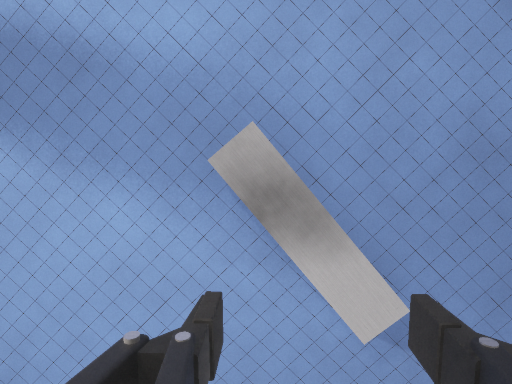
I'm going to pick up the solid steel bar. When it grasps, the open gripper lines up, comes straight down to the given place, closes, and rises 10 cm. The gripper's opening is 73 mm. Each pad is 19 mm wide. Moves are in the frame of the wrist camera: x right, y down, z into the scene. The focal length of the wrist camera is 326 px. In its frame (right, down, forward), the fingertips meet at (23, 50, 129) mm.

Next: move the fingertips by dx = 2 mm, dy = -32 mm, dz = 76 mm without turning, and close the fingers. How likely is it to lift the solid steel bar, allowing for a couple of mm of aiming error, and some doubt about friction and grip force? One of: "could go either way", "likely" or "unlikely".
unlikely

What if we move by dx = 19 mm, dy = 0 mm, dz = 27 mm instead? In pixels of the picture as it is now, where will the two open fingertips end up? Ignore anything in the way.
(267, 295) and (421, 297)

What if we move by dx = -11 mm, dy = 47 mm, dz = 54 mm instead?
(213, 364) and (343, 367)

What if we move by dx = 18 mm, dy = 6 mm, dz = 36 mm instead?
(264, 302) and (409, 304)
